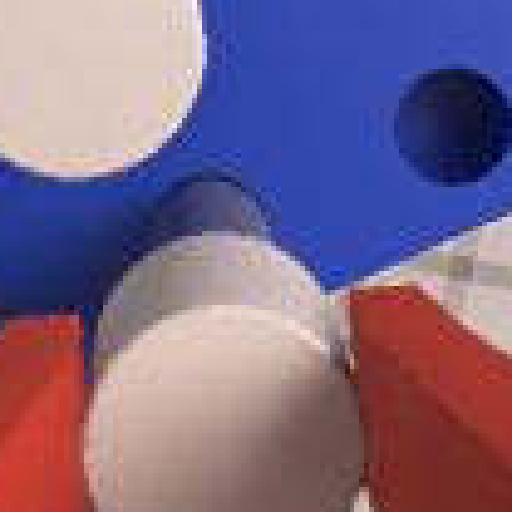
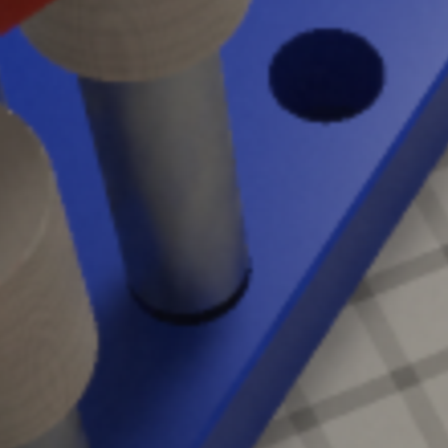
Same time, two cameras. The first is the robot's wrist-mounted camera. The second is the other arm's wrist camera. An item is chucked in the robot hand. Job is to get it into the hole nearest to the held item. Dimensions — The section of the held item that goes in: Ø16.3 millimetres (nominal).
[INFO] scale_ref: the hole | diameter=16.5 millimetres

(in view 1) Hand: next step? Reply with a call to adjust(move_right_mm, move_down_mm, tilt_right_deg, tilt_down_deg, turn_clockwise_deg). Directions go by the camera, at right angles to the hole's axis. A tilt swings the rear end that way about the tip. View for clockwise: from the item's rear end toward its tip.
adjust(0.0, 0.0, 0, 0, 0)
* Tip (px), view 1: (208, 239)
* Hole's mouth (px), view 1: (208, 234)
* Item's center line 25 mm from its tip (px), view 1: (211, 284)
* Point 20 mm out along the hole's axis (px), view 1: (211, 269)
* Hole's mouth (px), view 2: (189, 271)
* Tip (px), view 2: (186, 259)
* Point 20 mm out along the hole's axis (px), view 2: (174, 189)
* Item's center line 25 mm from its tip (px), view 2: (165, 151)
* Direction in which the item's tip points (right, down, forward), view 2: [0.02, 0.49, 0.87]
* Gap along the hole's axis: 3.1 mm
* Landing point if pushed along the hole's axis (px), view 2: (188, 271)
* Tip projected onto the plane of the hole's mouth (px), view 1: (207, 234)
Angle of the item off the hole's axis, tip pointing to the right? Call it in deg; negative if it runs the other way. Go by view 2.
0
